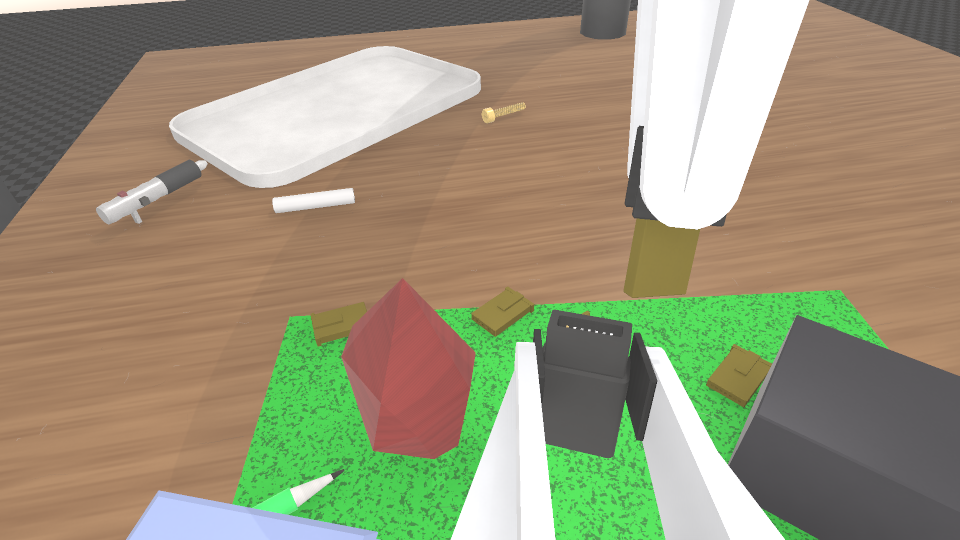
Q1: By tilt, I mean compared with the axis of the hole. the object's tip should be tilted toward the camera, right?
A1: no
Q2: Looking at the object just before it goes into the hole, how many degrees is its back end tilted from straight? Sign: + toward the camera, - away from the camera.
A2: -11°
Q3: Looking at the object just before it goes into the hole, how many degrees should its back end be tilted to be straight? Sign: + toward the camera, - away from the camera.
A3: +11°
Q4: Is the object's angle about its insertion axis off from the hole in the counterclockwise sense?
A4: Yes.
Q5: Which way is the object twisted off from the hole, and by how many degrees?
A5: Counterclockwise, 34°
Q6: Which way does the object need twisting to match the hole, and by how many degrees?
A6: Clockwise, 34°
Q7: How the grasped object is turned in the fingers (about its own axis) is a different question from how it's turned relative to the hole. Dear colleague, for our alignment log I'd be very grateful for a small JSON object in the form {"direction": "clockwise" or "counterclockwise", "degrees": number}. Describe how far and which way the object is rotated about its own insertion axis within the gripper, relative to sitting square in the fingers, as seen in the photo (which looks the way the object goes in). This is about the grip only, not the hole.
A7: {"direction": "counterclockwise", "degrees": 24}
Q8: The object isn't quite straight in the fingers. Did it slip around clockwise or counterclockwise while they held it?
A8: It slipped around counterclockwise, 24 degrees.
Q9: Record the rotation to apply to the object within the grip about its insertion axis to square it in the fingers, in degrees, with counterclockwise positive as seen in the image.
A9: -24°
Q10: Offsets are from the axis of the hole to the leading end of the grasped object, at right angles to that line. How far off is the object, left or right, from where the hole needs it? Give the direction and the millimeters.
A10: 15.1 mm right
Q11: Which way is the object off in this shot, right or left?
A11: It's off to the right.
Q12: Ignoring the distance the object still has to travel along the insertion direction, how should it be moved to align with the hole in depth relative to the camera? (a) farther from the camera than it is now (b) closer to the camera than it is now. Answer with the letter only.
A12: b
